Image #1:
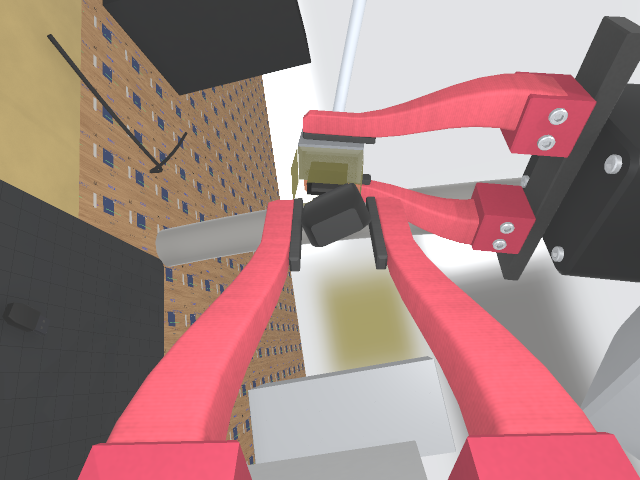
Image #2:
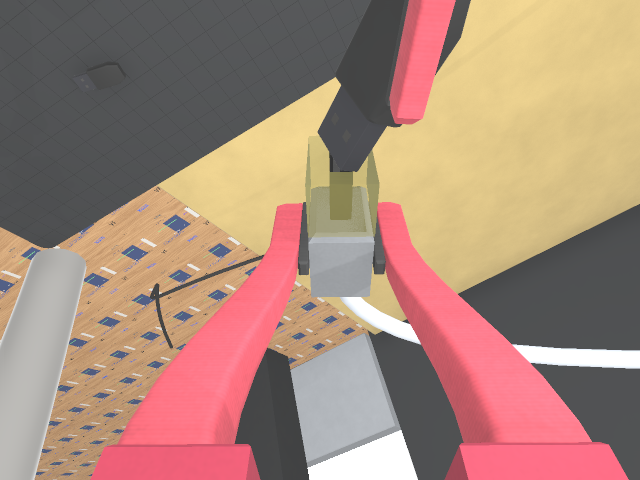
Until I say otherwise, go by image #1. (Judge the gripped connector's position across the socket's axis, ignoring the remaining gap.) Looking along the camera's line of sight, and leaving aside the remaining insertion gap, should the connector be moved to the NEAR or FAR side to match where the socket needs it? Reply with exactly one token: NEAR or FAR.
NEAR

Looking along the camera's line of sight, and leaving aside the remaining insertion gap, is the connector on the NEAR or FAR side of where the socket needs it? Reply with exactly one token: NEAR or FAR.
FAR

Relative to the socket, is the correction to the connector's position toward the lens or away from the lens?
Toward the lens

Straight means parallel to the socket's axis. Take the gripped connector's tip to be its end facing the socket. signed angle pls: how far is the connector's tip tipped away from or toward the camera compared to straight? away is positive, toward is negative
+27°

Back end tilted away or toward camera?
toward

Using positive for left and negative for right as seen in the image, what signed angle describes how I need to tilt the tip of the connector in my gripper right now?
-3°

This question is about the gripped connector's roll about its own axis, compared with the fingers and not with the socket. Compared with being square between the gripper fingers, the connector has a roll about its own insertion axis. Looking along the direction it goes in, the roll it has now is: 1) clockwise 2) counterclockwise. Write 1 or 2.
2

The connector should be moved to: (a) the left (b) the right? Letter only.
a

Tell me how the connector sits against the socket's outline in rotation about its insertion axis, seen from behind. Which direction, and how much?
Counterclockwise, 27 degrees
